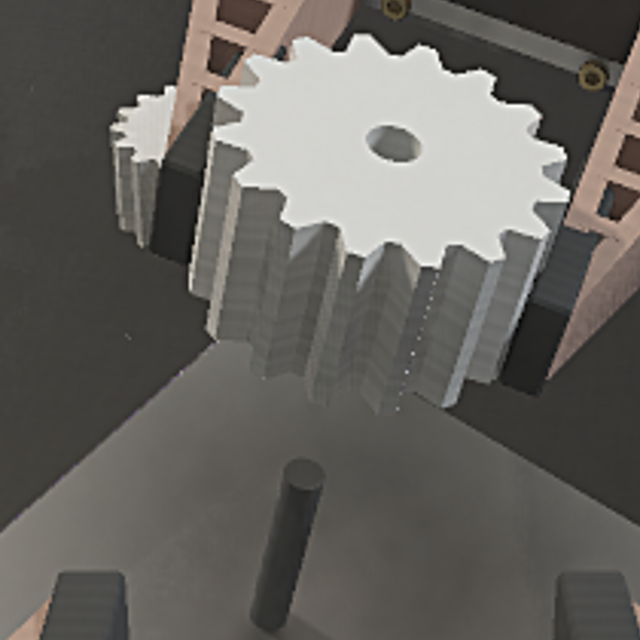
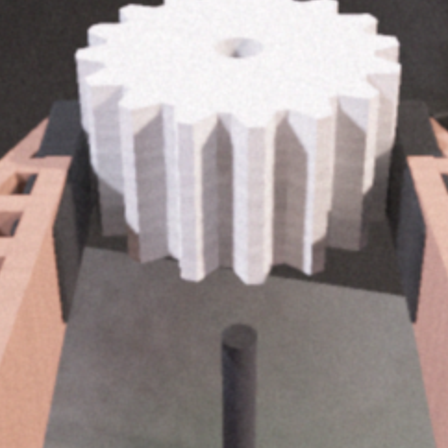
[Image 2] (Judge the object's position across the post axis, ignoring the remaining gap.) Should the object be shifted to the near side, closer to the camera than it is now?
No
